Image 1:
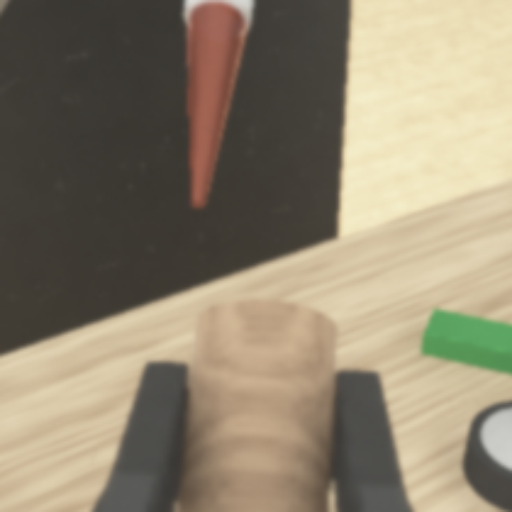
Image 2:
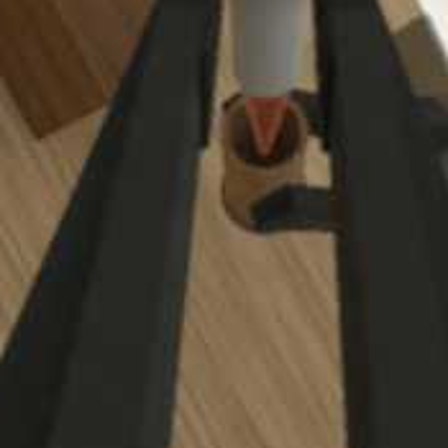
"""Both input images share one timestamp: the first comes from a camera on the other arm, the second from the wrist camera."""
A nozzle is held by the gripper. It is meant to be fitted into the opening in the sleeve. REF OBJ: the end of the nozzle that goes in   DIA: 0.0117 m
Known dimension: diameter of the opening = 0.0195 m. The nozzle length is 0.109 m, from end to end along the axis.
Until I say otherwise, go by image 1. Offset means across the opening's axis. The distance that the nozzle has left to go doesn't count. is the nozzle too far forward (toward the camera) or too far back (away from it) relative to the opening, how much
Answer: too far back, 5 mm
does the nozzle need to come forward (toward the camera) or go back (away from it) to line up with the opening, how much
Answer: forward, 5 mm
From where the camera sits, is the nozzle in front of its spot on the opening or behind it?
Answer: behind
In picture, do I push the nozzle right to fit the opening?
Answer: Yes
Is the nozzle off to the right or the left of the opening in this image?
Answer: The left
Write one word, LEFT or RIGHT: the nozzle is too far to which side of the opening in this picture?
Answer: LEFT
